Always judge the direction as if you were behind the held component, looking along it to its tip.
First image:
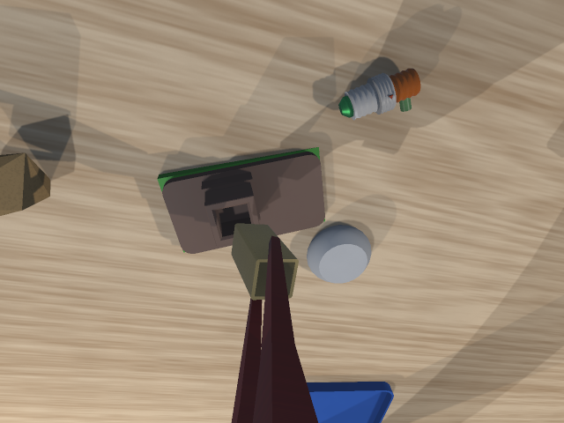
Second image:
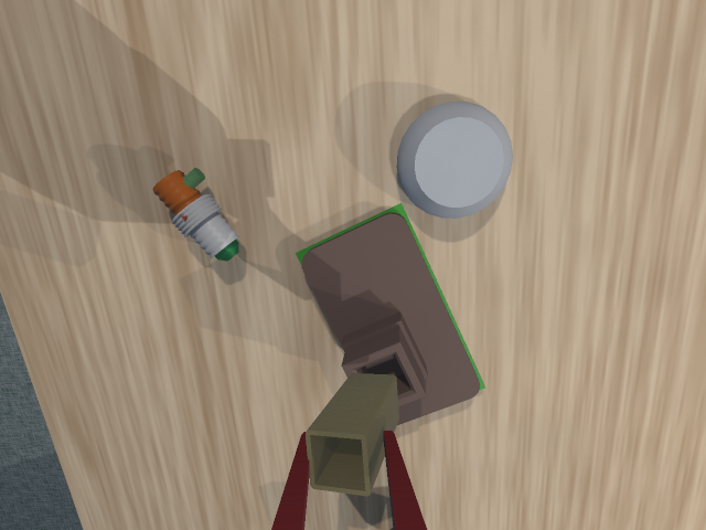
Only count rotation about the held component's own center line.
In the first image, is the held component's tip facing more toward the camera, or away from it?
away
